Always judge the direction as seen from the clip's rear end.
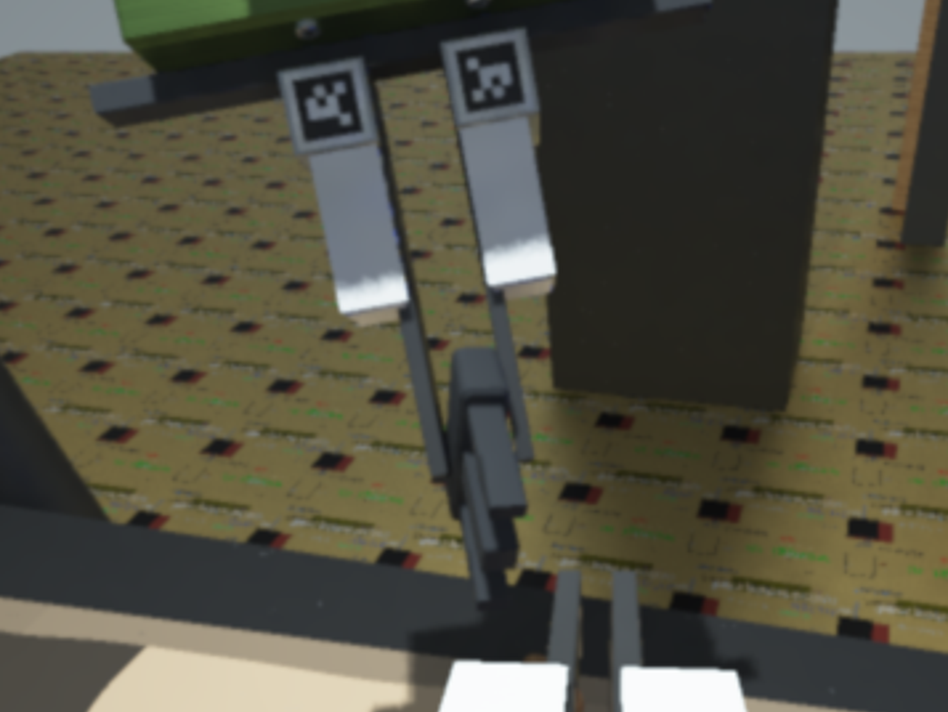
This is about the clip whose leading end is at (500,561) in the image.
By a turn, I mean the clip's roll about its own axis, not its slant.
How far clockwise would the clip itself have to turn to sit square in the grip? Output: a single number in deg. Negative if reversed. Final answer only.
14.6

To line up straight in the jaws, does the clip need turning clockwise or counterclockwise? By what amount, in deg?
14.6° clockwise
